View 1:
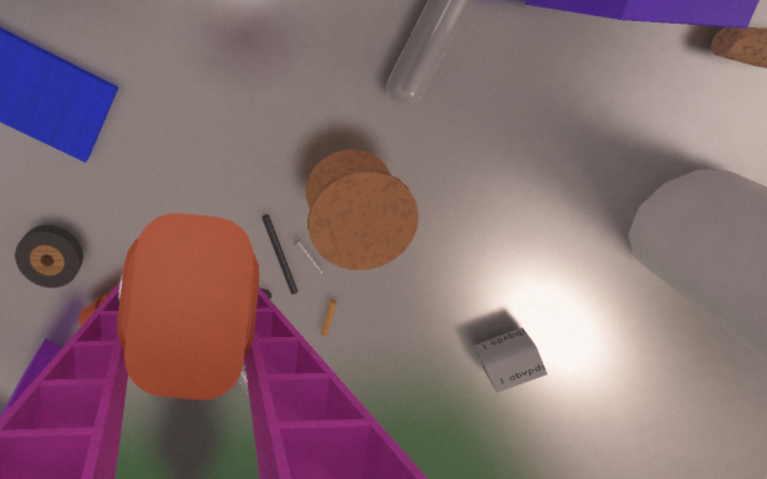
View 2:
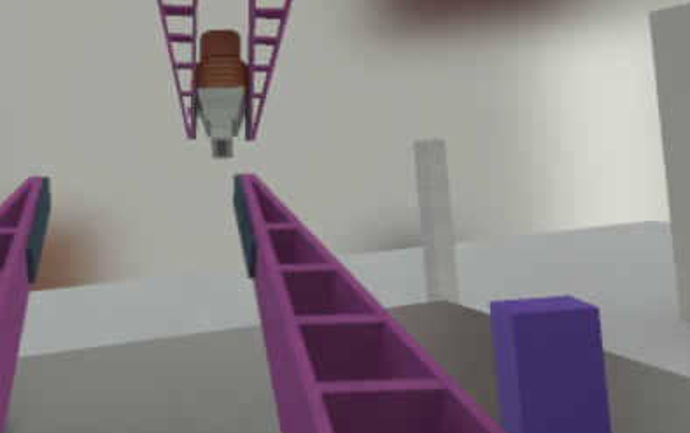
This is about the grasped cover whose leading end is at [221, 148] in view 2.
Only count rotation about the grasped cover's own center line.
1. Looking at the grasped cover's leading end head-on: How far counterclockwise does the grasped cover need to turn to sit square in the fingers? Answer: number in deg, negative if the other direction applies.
-6

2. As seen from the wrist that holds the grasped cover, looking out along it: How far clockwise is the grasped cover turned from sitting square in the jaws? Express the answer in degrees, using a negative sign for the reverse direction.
6

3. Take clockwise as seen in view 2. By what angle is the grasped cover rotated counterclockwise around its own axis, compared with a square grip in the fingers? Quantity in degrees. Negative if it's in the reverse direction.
6

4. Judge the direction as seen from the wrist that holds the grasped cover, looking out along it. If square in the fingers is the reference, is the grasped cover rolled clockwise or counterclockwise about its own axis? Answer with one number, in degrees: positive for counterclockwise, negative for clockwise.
-6
